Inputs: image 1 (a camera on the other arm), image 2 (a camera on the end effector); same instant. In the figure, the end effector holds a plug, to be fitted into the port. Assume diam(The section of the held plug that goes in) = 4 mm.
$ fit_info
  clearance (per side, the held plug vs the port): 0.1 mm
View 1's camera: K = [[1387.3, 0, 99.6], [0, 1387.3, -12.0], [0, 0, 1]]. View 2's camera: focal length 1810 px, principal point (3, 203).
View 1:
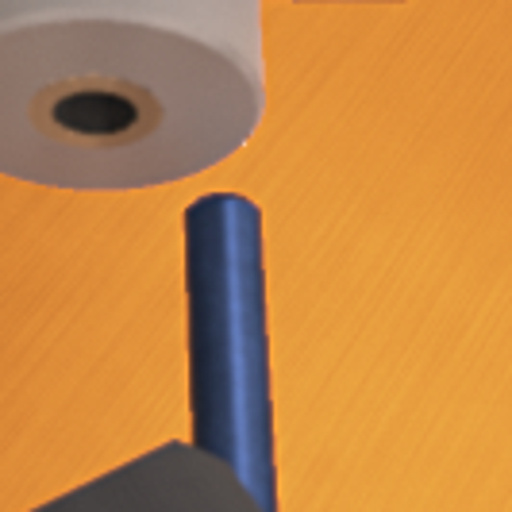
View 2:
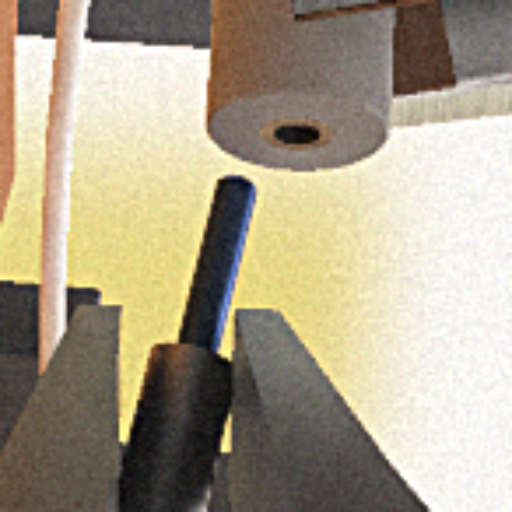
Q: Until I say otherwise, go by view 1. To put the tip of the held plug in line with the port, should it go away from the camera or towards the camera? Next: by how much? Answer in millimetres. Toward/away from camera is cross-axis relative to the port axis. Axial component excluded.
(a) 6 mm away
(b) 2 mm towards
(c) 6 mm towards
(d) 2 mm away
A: c
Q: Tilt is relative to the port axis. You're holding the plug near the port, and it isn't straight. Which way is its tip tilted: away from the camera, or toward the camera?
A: toward
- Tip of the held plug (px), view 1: (221, 201)
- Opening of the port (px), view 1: (95, 113)
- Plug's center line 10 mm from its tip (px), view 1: (230, 399)
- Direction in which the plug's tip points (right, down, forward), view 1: [0.00, -0.89, 0.45]
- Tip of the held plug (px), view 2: (238, 180)
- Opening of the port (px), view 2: (297, 133)
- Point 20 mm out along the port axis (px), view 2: (287, 342)
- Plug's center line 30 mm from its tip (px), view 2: (163, 486)
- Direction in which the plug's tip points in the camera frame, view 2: [0.26, -0.90, 0.33]
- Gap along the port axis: 2 mm
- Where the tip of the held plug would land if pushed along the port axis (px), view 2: (239, 164)
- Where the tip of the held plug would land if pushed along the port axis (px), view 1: (220, 171)
